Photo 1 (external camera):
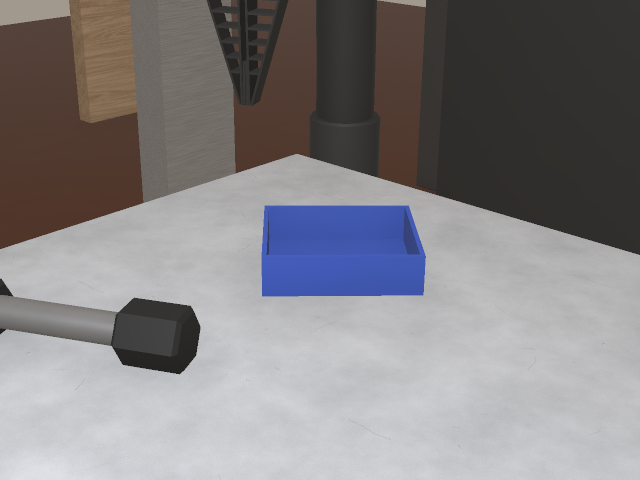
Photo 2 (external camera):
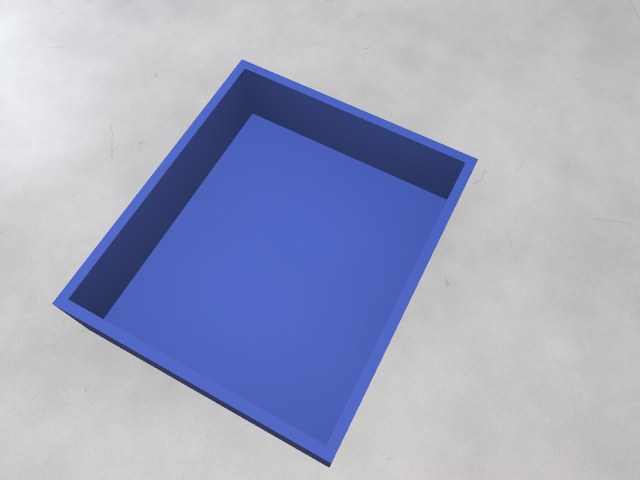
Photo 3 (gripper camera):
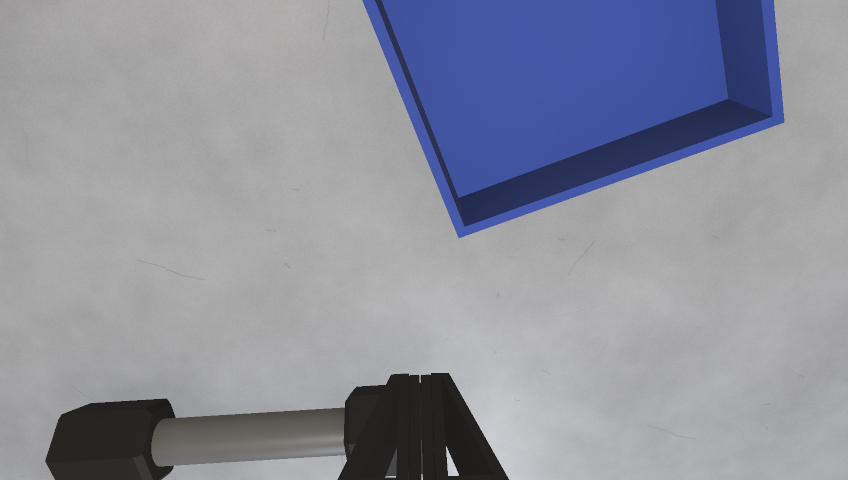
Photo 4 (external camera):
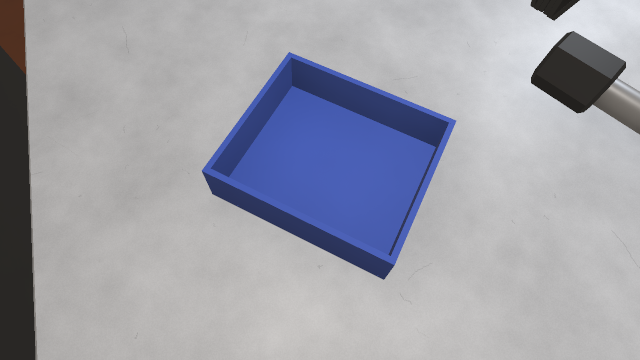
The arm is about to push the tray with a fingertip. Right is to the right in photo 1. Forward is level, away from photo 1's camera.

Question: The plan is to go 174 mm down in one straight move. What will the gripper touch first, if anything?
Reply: The tray
